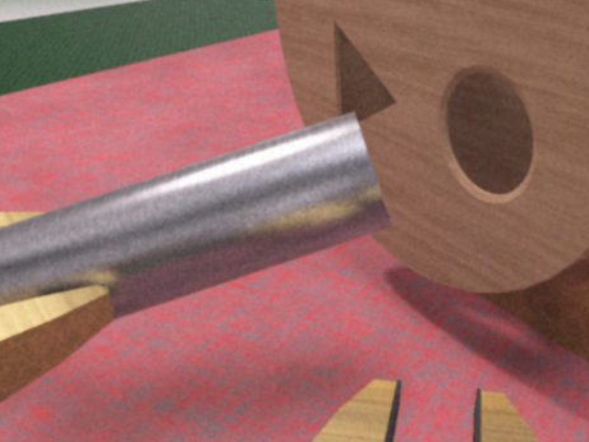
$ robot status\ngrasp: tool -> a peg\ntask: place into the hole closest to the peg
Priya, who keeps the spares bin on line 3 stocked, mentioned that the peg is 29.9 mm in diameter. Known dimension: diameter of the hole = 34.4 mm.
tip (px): [373, 169]
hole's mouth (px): [484, 135]
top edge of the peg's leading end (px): [354, 111]
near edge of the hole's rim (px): [528, 123]
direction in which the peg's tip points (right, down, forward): [0.95, -0.32, 0.04]
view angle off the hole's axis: 47°
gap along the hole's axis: 36.2 mm
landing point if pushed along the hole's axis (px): [479, 140]
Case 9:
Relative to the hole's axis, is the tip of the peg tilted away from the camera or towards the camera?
towards
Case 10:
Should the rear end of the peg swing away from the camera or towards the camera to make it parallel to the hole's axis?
towards
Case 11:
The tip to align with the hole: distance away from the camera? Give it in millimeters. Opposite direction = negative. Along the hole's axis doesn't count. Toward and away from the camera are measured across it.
-2.5
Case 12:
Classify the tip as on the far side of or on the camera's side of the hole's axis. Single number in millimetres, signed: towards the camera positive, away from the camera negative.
-2.5
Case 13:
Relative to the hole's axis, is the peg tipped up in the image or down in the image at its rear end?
down
